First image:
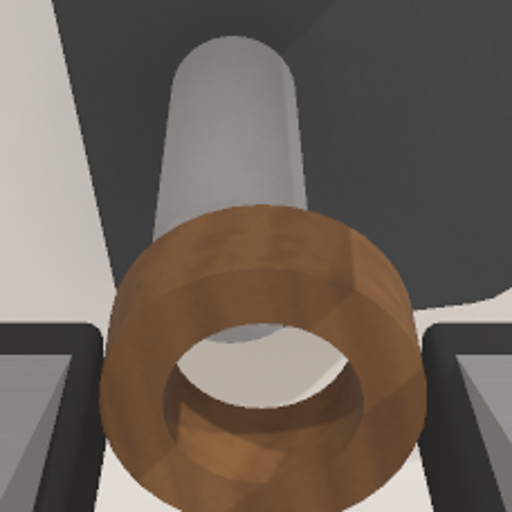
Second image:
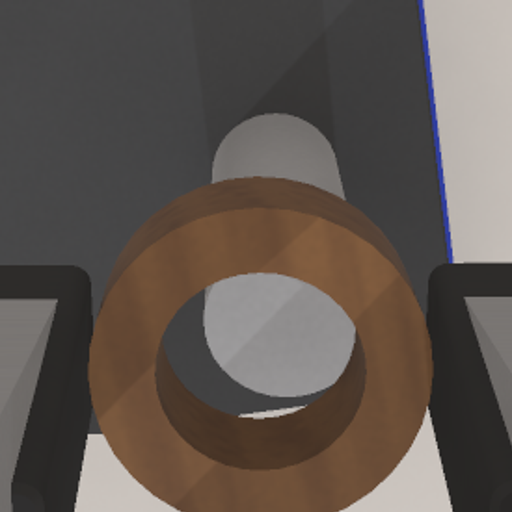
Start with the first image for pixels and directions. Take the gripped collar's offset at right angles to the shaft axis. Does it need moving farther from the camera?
No.
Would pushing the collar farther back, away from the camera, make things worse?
Yes
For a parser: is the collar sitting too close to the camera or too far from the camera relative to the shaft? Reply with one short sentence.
It is too far from the camera.
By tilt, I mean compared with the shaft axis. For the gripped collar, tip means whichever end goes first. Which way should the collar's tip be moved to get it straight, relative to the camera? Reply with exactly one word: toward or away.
away
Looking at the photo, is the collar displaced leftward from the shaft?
No
